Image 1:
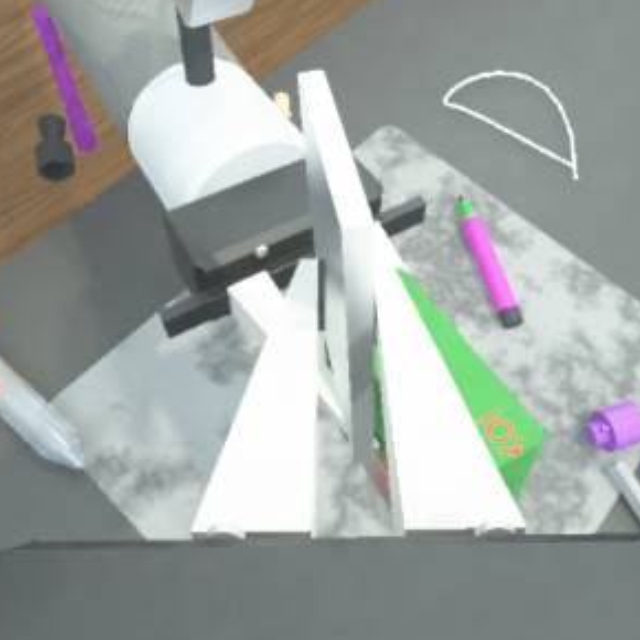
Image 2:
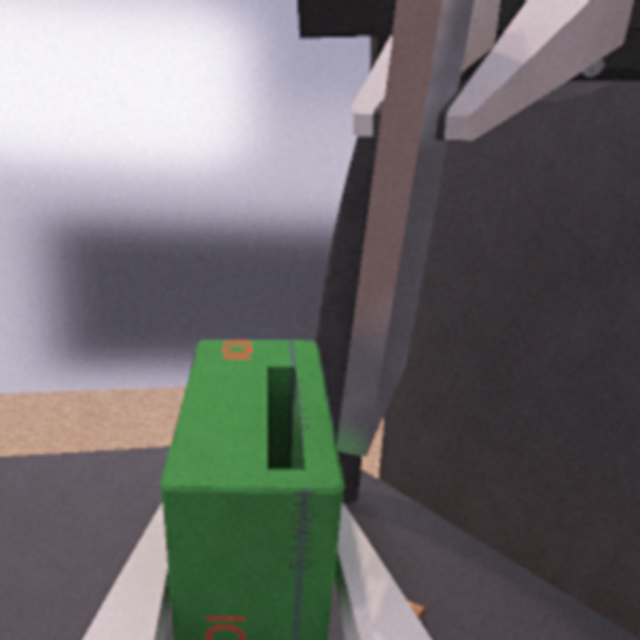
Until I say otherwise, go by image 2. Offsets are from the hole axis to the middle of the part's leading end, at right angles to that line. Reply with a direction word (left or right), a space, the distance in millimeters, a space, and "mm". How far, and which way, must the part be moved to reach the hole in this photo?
left 19.8 mm
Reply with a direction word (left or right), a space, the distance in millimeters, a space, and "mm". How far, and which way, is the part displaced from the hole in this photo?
right 19.8 mm
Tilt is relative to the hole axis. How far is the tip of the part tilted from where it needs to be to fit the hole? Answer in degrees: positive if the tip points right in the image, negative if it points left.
-2.1°
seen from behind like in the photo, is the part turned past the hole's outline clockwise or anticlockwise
clockwise
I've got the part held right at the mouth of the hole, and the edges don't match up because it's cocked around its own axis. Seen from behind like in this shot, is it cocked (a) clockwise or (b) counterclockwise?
a
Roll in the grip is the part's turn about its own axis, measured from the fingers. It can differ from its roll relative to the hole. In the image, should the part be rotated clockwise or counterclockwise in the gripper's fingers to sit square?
clockwise
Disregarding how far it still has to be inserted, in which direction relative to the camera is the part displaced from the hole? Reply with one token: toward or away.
away
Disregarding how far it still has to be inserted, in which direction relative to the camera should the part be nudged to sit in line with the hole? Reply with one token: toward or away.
toward
